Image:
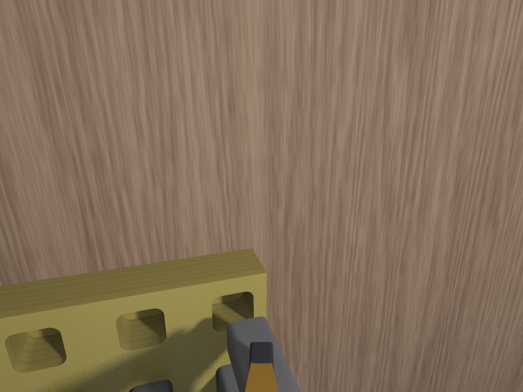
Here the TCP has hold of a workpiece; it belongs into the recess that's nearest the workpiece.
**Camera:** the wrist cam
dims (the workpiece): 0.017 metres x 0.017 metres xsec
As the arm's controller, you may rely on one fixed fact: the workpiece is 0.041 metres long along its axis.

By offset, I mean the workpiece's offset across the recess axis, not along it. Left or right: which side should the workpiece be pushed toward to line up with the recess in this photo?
left
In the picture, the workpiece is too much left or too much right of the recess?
Too much right
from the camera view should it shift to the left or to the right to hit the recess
to the left
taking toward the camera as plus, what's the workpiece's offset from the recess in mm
-1 mm
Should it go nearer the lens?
Yes
